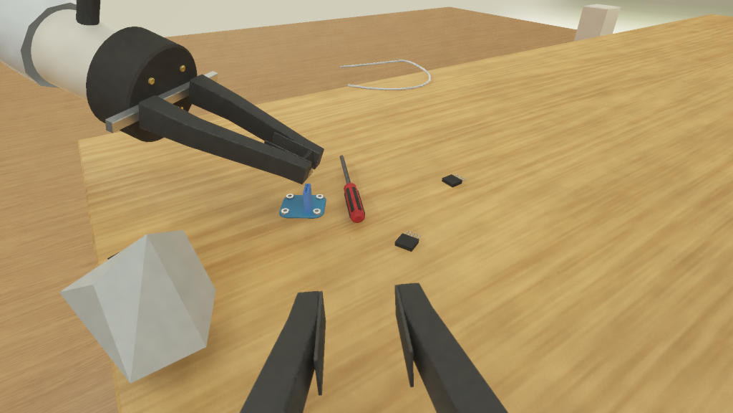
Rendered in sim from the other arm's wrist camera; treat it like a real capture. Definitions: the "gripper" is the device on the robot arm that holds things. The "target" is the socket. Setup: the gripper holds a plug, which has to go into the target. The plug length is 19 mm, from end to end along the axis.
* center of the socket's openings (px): [306, 188]
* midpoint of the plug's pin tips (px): [309, 176]
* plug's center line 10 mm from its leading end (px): [308, 164]

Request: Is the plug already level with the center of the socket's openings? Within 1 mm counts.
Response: no
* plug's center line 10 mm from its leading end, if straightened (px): [308, 164]
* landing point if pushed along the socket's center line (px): [310, 188]
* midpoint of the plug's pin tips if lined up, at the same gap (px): [305, 176]
